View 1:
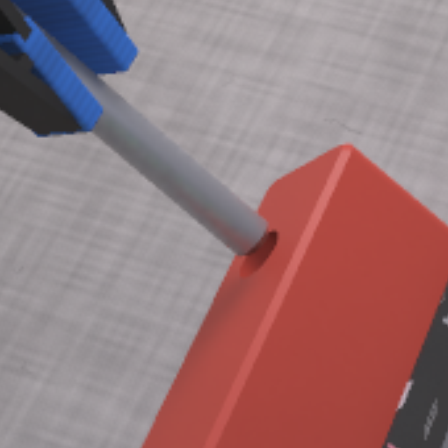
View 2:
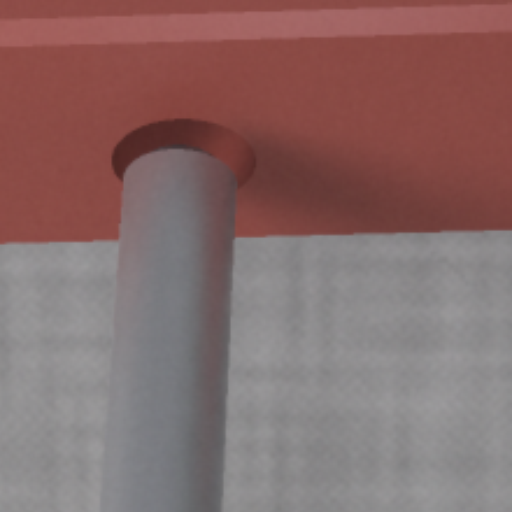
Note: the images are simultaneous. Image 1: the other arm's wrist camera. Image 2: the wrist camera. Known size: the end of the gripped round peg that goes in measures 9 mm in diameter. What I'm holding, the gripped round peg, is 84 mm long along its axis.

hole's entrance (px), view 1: (258, 254)
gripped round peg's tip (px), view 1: (258, 243)
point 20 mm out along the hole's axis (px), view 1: (183, 194)
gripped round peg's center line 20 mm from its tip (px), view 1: (183, 180)
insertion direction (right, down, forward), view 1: [0.74, 0.58, 0.34]
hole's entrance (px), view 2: (183, 162)
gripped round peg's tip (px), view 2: (181, 166)
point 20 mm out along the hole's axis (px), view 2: (181, 375)
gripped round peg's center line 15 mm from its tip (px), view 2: (171, 327)
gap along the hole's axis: 0.23 cm
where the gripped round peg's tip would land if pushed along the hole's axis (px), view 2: (181, 142)
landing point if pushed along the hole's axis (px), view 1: (266, 250)

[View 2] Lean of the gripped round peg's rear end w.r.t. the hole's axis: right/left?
left

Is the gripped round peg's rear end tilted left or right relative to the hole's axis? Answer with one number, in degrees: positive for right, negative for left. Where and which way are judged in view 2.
-2.3

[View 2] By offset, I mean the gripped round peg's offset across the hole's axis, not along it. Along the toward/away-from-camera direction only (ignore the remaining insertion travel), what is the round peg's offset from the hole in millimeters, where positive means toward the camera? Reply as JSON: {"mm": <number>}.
{"mm": 2.7}

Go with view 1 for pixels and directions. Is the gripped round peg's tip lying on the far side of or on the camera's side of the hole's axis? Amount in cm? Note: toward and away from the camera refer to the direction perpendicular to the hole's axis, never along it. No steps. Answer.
0.23 cm to the camera's side

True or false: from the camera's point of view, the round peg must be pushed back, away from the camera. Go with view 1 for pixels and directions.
True
